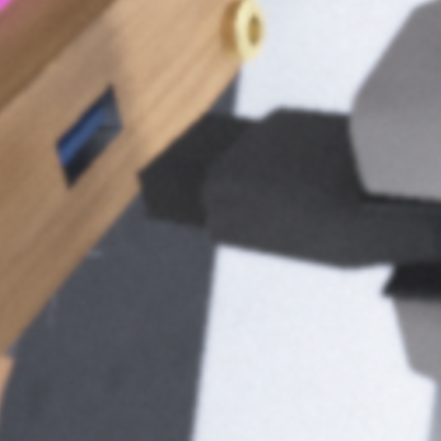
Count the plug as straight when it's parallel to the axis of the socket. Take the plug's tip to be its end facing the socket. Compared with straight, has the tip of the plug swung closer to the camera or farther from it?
farther
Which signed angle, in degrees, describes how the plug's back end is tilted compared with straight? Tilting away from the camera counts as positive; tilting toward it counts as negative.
-7°
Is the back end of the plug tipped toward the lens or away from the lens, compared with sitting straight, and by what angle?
Toward the lens, 7°
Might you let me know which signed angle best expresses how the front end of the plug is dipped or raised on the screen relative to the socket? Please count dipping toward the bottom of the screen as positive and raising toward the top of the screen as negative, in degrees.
-4°
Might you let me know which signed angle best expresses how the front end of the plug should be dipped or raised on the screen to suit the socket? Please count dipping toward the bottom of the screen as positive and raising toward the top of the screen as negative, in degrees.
+4°
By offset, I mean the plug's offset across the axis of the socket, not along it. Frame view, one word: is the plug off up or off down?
down
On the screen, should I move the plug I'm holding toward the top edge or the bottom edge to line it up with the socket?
top
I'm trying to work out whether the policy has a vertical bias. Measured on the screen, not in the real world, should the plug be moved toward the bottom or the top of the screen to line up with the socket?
Top
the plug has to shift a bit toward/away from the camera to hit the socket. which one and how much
toward, 2 mm
